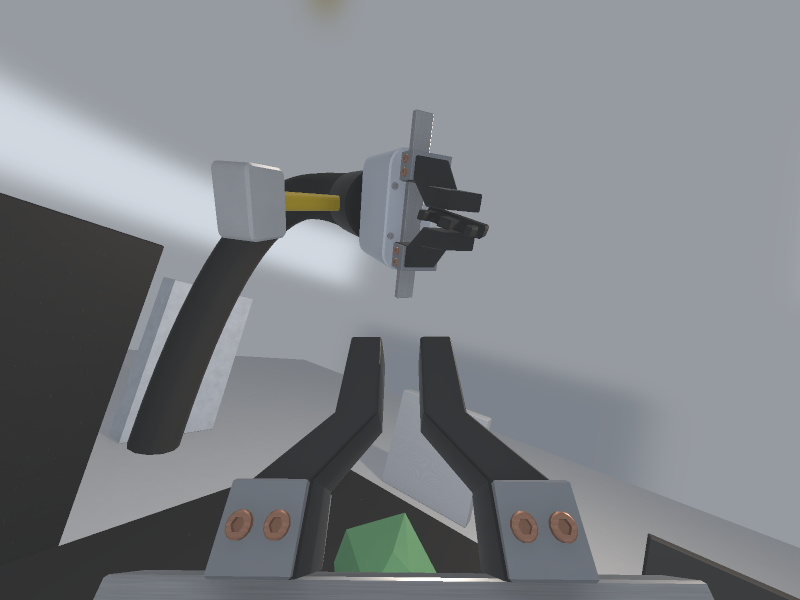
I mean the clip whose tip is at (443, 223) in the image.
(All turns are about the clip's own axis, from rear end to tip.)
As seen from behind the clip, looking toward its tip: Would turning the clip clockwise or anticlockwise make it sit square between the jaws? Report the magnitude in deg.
12° clockwise

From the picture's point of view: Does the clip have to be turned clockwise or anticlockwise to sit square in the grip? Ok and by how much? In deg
12° anticlockwise

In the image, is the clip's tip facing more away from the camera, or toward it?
Toward

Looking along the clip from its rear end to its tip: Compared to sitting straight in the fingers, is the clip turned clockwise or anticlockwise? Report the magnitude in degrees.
12° anticlockwise

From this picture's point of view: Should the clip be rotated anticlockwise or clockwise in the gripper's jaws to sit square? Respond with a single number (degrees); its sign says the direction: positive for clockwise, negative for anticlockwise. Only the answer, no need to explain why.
-12
